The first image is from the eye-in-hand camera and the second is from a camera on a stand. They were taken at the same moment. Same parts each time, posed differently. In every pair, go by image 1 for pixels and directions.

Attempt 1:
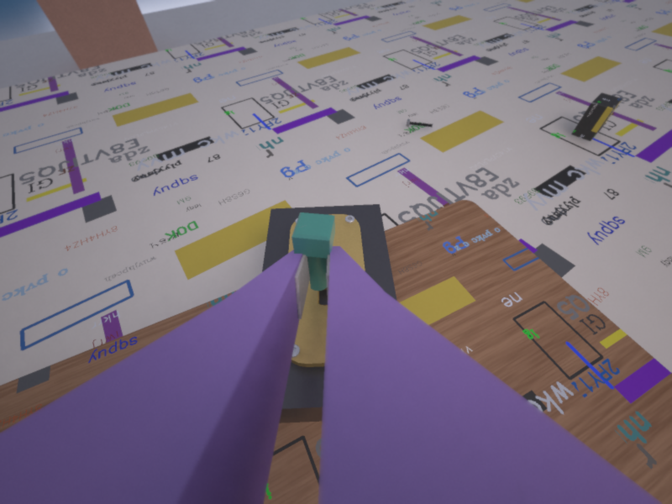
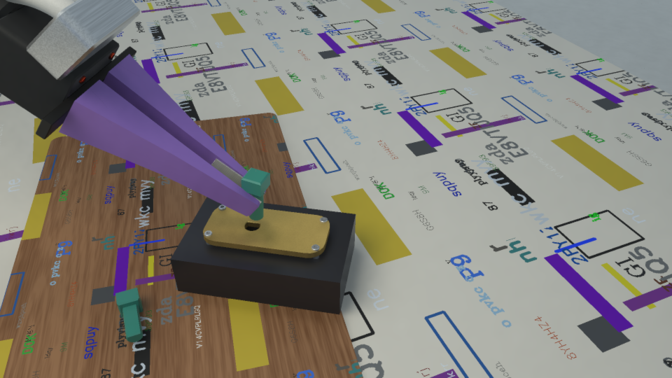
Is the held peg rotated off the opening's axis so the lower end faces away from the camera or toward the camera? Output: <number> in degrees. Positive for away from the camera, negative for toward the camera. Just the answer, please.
-4
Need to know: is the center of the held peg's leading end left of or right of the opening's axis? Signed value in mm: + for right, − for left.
-3
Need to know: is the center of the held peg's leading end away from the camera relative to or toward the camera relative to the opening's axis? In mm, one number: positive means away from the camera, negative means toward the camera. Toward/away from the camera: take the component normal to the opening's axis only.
3
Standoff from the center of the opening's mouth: 6 mm

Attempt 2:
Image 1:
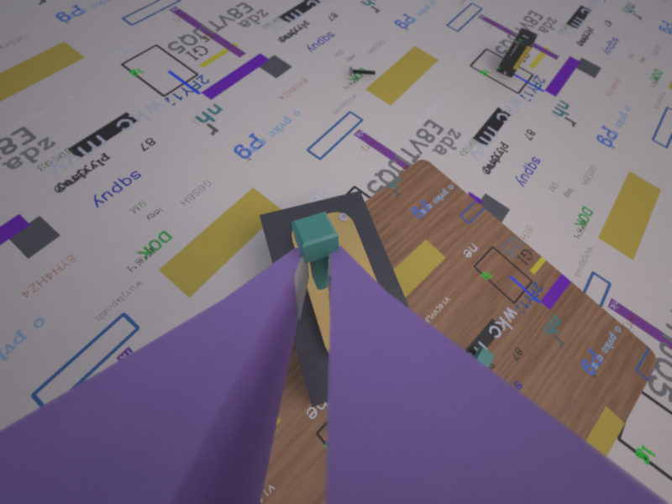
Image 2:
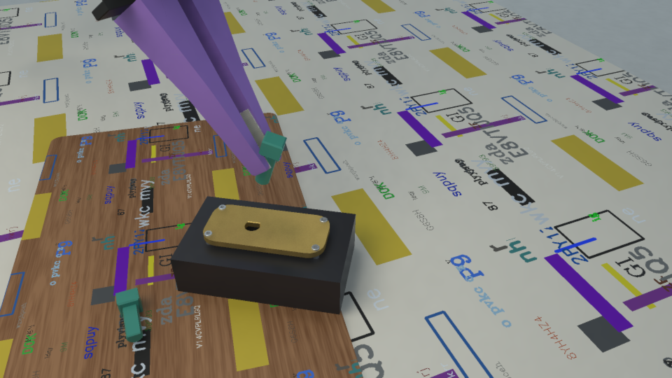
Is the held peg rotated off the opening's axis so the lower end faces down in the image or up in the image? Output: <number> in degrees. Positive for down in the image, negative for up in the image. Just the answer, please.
17
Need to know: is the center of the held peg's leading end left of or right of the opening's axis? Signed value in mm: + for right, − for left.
-16
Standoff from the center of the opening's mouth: 29 mm

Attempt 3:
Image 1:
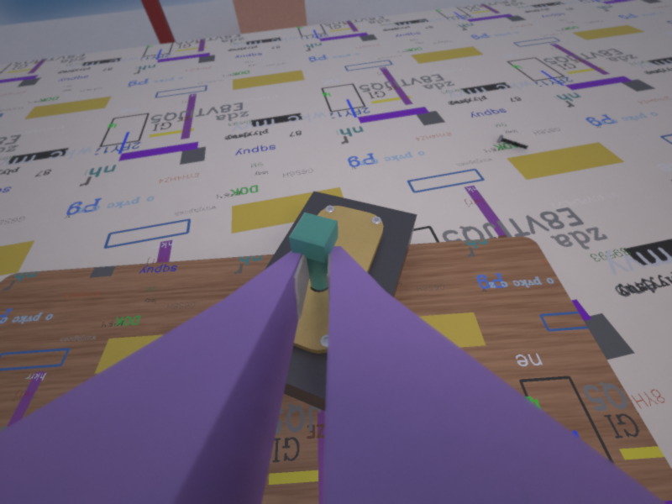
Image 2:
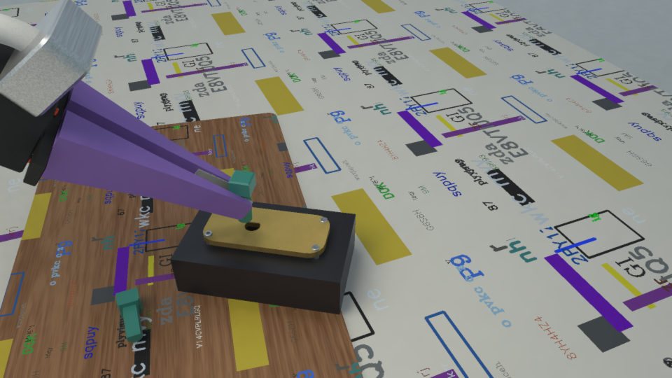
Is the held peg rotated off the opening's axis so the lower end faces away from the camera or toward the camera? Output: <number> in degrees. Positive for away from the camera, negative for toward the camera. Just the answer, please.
-2
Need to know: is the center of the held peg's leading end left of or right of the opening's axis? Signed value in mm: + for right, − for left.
0
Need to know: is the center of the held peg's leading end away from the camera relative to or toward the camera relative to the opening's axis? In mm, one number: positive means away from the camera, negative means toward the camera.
-5
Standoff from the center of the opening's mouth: 8 mm

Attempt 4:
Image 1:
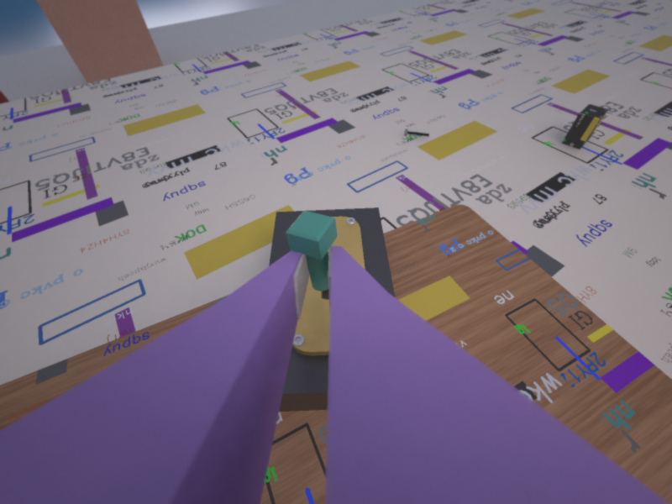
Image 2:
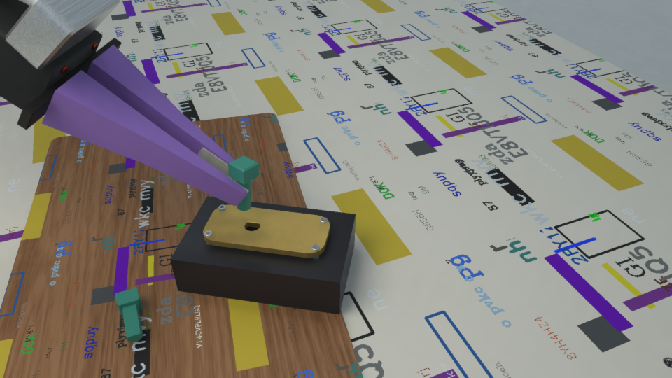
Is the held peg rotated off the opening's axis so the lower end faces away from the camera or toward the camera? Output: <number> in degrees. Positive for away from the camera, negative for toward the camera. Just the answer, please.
-4
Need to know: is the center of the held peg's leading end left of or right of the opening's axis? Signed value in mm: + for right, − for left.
-3
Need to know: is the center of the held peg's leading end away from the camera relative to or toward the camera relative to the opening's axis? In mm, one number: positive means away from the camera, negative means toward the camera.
-5
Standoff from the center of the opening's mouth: 14 mm

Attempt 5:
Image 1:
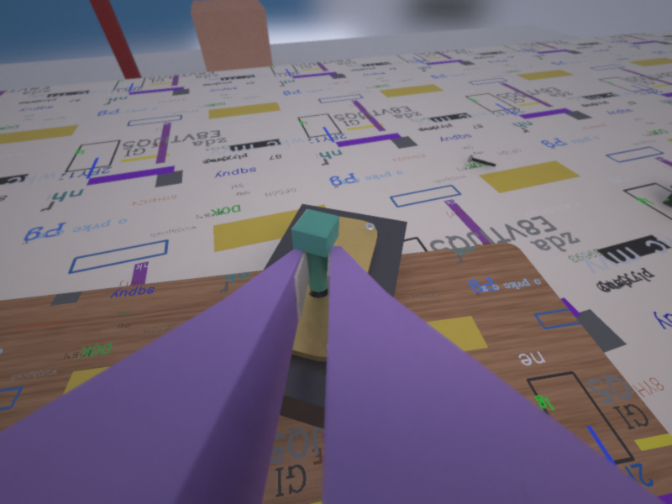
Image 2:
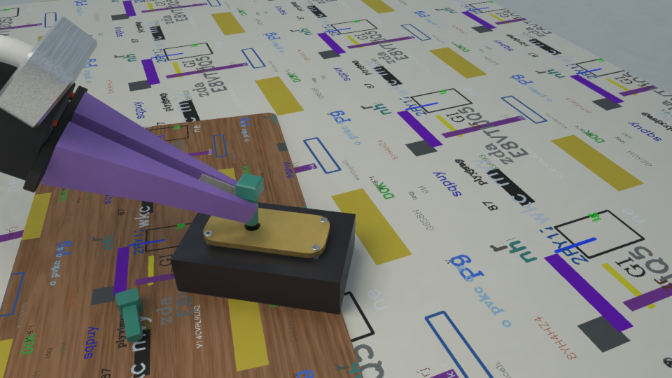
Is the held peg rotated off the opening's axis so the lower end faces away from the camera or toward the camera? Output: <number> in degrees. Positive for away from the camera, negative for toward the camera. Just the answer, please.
-3
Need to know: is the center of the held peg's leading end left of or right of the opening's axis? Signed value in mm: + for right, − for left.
0
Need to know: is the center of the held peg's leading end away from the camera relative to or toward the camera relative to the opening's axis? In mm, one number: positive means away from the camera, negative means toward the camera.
0
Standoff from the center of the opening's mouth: 3 mm
